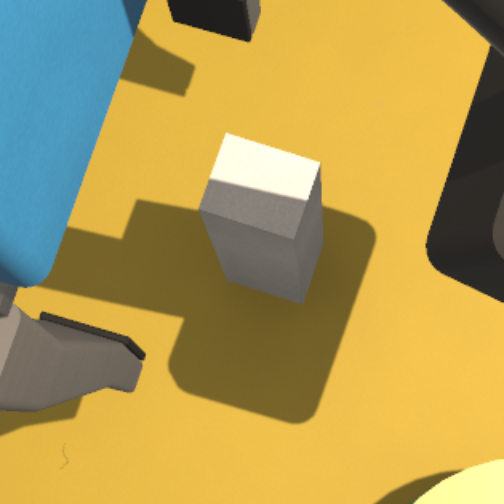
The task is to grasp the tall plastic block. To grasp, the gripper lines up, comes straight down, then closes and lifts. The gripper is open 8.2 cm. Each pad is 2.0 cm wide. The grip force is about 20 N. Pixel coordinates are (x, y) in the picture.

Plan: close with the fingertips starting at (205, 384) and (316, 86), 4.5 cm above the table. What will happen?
It's held firmly, and lifts cleanly.
